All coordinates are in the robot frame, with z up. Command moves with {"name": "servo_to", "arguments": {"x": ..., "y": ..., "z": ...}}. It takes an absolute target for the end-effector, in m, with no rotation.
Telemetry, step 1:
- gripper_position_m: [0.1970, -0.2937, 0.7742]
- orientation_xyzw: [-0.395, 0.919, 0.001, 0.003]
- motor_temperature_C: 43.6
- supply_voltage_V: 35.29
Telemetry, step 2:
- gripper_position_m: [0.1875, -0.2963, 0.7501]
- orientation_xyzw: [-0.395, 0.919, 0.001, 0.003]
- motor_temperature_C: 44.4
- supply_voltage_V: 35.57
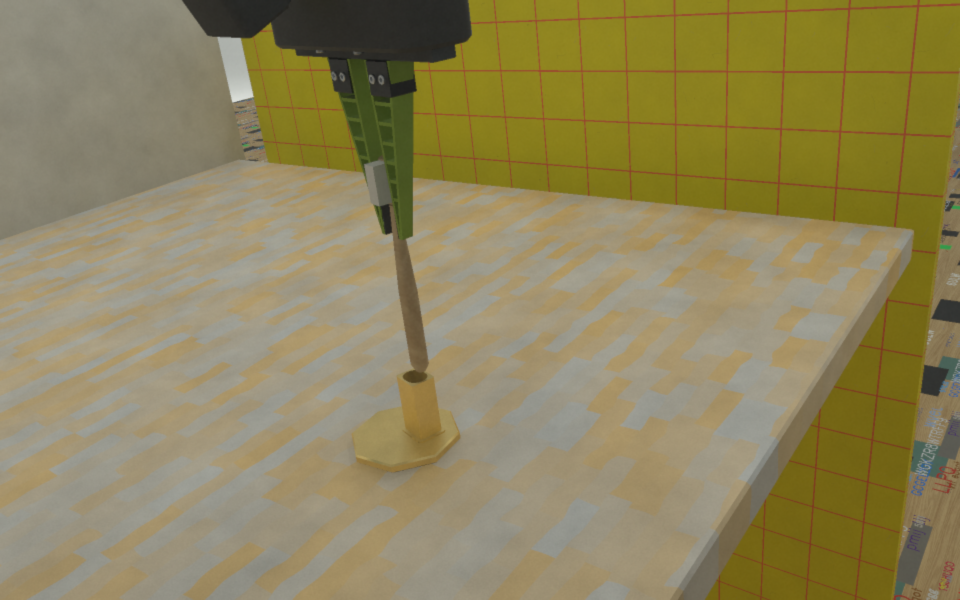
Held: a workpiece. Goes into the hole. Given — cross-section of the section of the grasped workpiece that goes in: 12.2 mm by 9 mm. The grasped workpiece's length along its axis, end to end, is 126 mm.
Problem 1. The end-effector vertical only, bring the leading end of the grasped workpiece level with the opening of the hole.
{"name": "servo_to", "arguments": {"x": 0.1875, "y": -0.2963, "z": 0.7469}}

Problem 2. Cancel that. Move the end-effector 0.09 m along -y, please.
{"name": "servo_to", "arguments": {"x": 0.1875, "y": -0.3863, "z": 0.7501}}

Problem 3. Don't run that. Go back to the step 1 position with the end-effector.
{"name": "servo_to", "arguments": {"x": 0.1970, "y": -0.2937, "z": 0.7742}}
